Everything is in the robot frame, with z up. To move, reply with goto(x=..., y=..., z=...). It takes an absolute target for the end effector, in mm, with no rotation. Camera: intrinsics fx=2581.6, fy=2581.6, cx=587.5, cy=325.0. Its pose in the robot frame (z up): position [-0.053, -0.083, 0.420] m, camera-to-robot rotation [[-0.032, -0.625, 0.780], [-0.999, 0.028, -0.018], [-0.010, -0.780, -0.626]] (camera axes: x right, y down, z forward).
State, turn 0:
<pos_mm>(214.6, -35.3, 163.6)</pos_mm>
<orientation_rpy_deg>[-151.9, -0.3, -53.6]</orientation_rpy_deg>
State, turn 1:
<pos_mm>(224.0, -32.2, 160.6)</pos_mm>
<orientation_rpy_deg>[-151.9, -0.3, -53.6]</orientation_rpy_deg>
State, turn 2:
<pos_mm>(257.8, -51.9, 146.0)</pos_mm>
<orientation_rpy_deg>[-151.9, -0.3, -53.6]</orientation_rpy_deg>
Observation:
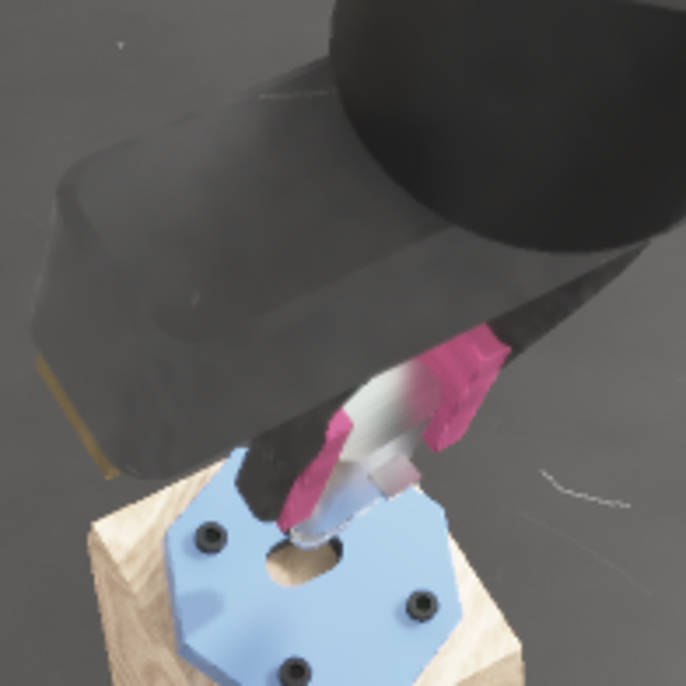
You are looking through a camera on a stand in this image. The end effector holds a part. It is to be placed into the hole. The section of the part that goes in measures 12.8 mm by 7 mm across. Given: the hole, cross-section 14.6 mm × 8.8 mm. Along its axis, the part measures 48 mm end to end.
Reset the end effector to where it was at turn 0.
goto(x=214.6, y=-35.3, z=163.6)
